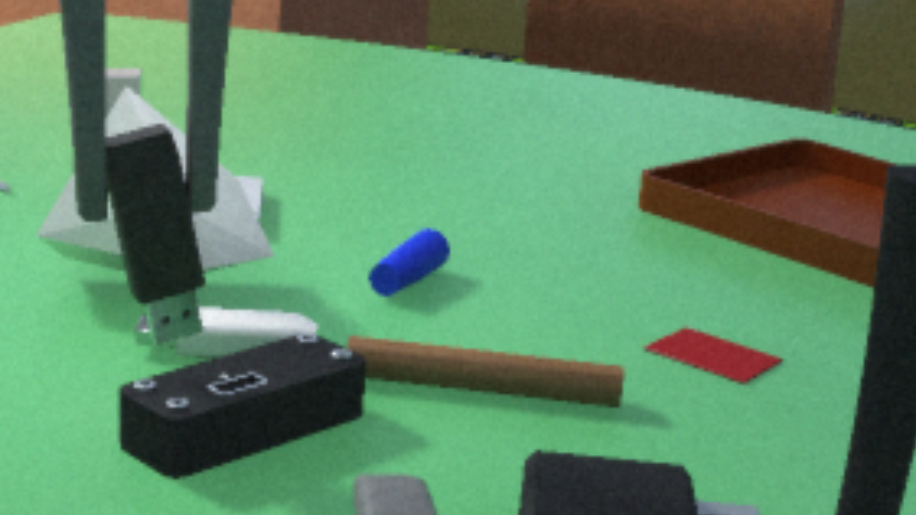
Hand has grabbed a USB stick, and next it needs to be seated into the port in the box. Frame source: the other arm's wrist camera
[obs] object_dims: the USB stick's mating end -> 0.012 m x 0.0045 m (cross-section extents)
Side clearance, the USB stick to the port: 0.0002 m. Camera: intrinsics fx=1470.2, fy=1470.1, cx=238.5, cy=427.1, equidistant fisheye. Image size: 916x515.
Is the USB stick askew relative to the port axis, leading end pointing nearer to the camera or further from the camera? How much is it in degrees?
Further, 2°
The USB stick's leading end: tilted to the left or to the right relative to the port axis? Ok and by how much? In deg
Right, 11°
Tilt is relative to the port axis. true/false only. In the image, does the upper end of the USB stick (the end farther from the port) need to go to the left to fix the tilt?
false
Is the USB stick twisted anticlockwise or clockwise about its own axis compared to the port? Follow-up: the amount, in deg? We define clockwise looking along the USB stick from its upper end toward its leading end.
Unclear from this view: somewhere between 40° clockwise and 9° clockwise. A closer look or another angle would help.
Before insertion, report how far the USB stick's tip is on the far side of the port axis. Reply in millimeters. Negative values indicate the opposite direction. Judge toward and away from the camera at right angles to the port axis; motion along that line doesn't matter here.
9
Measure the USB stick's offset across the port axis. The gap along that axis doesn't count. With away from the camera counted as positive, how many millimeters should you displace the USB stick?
-9 mm
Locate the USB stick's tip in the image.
x=177, y=335
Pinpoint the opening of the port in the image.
x=237, y=384
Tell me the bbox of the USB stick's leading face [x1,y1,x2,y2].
[151, 325, 204, 346]
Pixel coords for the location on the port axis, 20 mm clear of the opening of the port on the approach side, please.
x=239, y=304
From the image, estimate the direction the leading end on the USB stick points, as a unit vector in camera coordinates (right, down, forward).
[0.18, 0.88, 0.45]
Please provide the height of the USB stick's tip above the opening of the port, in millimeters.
8 mm
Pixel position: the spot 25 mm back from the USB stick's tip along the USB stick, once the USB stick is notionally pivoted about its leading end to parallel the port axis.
x=178, y=236
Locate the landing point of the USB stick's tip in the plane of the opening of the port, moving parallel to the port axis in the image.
x=177, y=367
